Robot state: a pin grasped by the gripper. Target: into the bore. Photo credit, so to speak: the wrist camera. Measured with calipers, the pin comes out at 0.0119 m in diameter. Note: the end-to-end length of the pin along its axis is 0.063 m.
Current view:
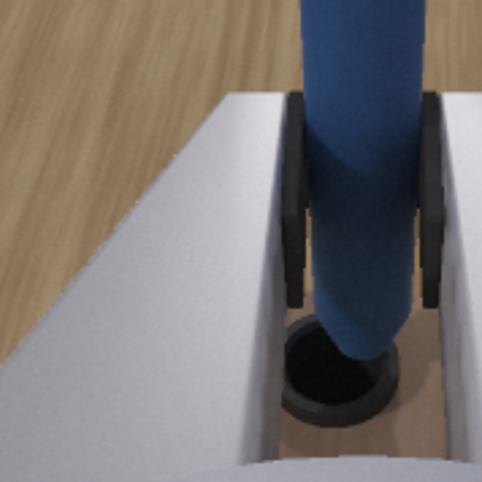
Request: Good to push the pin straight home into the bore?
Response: Not yet. Move the pin 4 mm to the left and 2 mm toward the viewer. Then push it straight in.
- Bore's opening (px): (334, 360)
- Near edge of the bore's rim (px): (334, 401)
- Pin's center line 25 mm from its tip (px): (362, 197)
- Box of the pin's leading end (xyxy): [335, 317, 389, 360]
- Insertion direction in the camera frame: [0.00, 0.71, 0.70]
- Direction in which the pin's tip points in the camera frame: [0.00, 0.71, 0.71]
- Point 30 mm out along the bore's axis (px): (329, 189)
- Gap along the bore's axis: 2 mm
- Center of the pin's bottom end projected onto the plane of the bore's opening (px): (362, 348)
